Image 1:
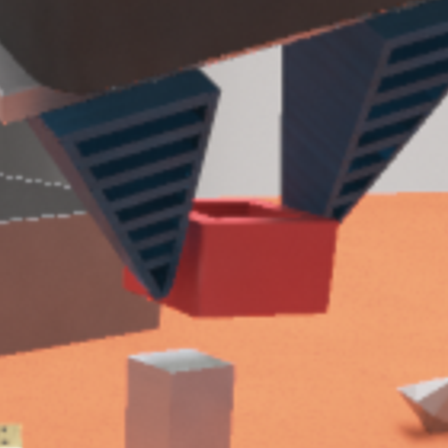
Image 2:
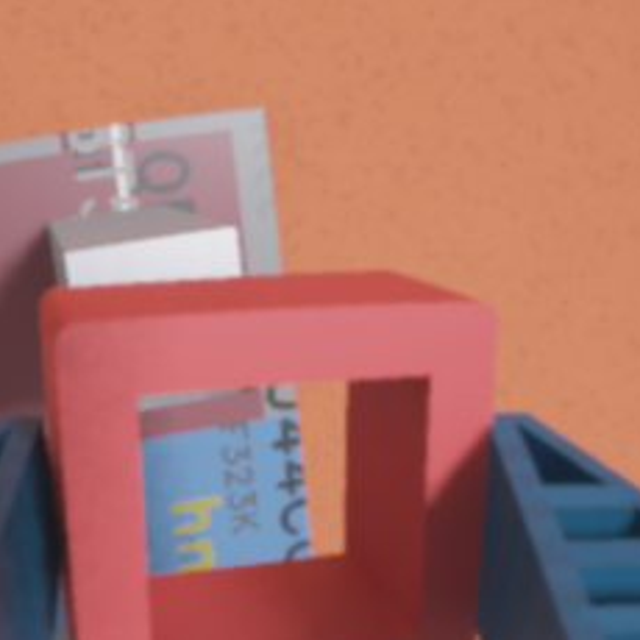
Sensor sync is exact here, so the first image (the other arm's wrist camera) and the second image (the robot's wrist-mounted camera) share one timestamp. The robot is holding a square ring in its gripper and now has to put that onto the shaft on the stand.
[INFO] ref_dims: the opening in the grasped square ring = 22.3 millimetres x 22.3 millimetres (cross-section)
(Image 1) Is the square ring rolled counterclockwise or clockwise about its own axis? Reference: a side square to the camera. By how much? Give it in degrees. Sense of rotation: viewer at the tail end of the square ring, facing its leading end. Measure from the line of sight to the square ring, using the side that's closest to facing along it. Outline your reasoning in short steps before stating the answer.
Across its leading end, its midline runs from [156, 302] to [287, 298]
Square to the camera, that would run from [146, 294] to [300, 306]
So it's rolled about 32° counterclockwise
So: Counterclockwise, 32 degrees
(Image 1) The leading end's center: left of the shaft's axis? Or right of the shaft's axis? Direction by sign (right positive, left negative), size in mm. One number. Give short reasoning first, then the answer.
Leading end at [223, 300], shaft at [181, 360]
Gap along the axis ≈ 14.8 mm
Pushed straight on, it lands at [219, 368]
Its miss has a component of 38.8 px right
Scale that way ≈ 4.49 px/mm
Offset = 38.8 / 4.49 = 8.6 mm
So: 8.6
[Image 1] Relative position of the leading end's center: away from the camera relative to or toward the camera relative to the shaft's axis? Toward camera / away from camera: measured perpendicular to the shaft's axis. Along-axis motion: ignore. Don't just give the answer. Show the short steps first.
Image 1: leading end at [223, 300], shaft at [181, 360]
Image 2: leading end at [231, 455], shaft at [162, 323]
Let g be the gap along the axis, d the offset away from image 1's camera, and s the offset to the right in image 1
s ≈ 8.6 mm
In image 1 it looks 12.9 mm out along the axis: 0.97 g + 0.22 d = 12.9
In image 2 it looks -3.3 mm across the axis (right is positive): 0.94 d + 0.35 s = -3.3
Solving: g = 14.8 mm, d = -6.7 mm
So: Toward
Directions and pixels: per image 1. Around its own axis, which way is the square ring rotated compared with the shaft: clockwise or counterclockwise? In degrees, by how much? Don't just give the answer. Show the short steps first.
Across its leading end, its midline runs from [156, 302] to [287, 298]
Matched to the shaft, that would run from [160, 304] to [283, 296]
So it's rolled about 6° clockwise
So: Clockwise, 6 degrees
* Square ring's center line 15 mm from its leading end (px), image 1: [230, 228]
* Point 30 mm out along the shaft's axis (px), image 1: [187, 221]
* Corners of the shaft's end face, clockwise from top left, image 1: [127, 355], [190, 348], [235, 364], [171, 372]
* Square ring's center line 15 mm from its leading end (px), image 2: [276, 510]
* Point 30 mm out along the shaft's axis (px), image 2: [218, 386]
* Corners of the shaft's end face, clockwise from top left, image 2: [65, 253], [235, 227], [254, 390], [91, 419]
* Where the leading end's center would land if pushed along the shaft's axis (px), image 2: [202, 415]
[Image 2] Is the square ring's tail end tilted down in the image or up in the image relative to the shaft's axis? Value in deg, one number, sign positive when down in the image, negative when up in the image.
1
